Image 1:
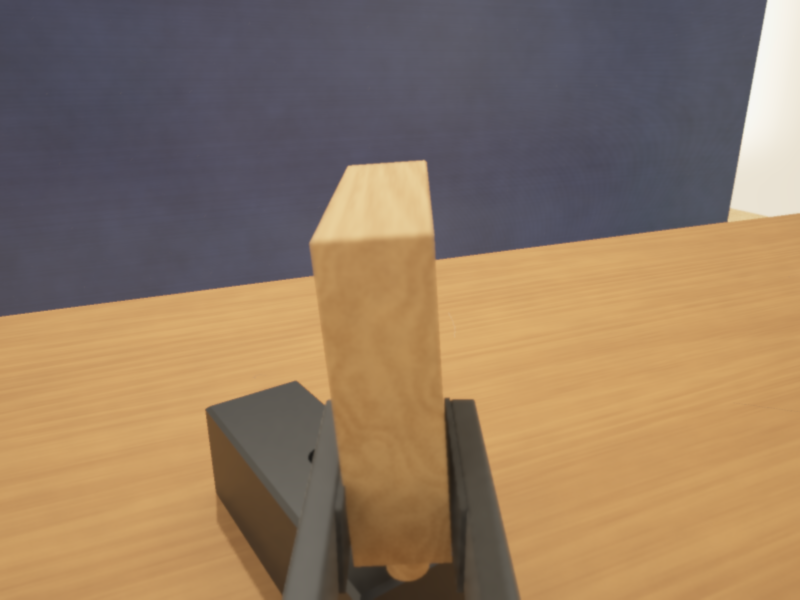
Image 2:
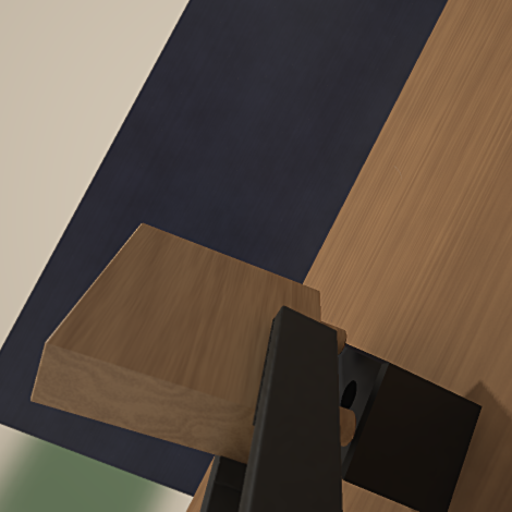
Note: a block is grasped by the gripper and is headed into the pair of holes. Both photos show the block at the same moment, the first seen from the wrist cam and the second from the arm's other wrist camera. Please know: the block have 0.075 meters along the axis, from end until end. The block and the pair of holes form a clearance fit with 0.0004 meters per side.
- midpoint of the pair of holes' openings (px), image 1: (356, 487)
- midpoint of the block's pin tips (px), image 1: (408, 509)
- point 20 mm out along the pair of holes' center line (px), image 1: (354, 418)
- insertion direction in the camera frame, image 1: [0.00, 0.94, 0.34]
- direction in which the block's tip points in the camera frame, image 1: [0.07, 0.92, 0.39]
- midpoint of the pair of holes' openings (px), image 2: (332, 383)
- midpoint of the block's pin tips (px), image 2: (345, 381)
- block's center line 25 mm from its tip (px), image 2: (268, 354)
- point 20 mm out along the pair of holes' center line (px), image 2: (280, 359)
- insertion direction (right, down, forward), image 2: [0.87, 0.46, 0.17]
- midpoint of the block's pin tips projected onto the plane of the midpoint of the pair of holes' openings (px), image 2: (354, 385)
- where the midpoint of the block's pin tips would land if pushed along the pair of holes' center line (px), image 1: (408, 520)
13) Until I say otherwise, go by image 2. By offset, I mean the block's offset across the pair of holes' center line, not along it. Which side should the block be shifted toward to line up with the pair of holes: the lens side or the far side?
the far side
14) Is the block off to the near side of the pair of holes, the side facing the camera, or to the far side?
near
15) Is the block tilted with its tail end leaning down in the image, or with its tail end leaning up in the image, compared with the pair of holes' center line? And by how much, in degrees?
5° down
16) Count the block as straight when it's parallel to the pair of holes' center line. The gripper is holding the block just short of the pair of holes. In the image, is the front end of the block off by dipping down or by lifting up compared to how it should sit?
up
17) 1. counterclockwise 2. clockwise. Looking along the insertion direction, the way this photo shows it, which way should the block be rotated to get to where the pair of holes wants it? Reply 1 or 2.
1
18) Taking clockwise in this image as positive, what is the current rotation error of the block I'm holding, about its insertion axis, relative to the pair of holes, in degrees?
+36°
